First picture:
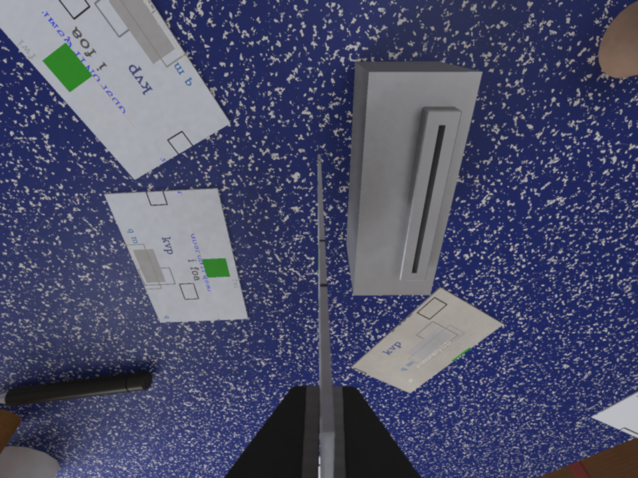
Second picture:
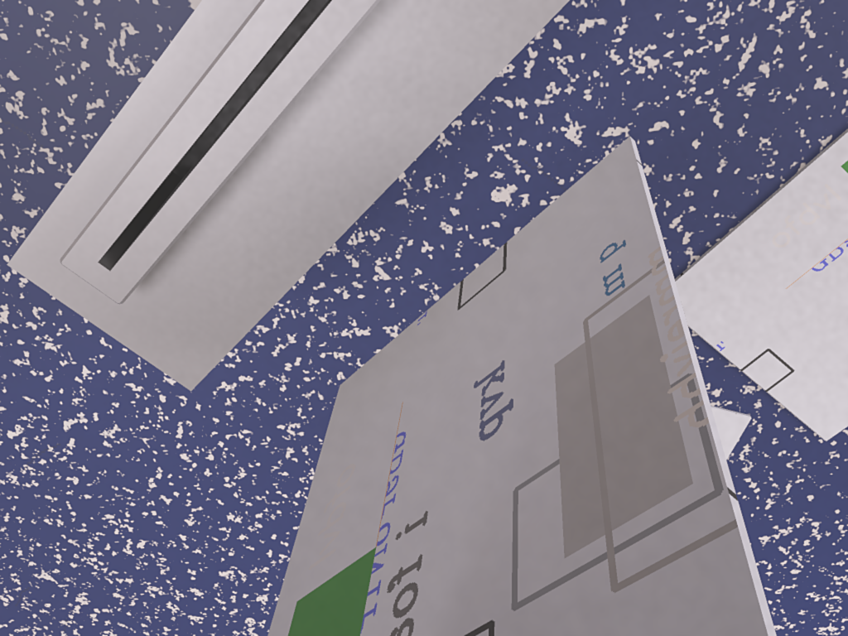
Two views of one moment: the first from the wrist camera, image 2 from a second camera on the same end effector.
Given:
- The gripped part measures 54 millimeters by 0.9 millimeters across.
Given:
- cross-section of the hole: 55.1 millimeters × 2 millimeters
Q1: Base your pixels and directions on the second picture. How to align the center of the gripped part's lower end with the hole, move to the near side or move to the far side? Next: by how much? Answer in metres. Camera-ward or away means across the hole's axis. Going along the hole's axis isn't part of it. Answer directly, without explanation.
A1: Near side, 0.0082 m

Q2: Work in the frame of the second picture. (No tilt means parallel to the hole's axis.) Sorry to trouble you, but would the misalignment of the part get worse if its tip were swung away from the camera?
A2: No

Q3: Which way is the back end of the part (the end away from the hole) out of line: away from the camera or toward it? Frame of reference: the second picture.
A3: Away from the camera

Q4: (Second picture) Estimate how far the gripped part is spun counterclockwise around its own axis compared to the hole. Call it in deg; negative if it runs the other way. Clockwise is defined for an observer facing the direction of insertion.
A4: 0

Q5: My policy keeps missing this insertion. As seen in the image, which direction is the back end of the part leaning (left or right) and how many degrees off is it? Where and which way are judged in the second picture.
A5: Left, 2 degrees

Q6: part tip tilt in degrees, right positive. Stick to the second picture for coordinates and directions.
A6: 2

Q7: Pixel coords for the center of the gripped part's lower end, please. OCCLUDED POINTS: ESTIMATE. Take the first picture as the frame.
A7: (319, 233)

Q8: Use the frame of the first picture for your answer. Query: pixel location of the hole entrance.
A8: (426, 208)

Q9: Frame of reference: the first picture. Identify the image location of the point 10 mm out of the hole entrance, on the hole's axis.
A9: (435, 223)

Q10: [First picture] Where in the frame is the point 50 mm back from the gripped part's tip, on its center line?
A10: (321, 341)

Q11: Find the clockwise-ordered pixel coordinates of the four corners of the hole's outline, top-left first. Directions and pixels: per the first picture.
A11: (438, 126), (445, 126), (416, 272), (411, 272)

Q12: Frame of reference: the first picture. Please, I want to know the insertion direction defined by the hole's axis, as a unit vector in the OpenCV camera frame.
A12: [-0.01, -0.53, 0.85]

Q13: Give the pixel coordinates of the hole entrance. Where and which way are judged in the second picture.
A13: (219, 124)

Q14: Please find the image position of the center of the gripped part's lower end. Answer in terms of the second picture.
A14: (470, 276)

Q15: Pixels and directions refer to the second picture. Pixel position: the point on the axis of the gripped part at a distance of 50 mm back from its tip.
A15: (439, 592)

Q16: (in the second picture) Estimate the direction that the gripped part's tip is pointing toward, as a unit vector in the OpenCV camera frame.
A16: [0.10, -0.56, 0.82]

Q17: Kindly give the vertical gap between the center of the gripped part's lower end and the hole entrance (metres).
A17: 0.0033 m

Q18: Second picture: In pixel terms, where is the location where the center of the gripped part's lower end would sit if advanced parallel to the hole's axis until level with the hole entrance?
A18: (470, 265)

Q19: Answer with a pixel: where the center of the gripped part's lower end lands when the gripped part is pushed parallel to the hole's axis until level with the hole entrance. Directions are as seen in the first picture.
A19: (319, 228)

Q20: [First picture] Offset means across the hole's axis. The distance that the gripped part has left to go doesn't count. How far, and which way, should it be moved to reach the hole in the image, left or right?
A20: 36.8 mm right

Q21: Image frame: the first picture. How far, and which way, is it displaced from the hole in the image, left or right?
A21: 36.8 mm left

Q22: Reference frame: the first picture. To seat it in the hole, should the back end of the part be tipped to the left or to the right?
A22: left

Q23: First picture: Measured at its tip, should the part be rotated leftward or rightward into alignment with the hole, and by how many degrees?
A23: Rightward, 2°
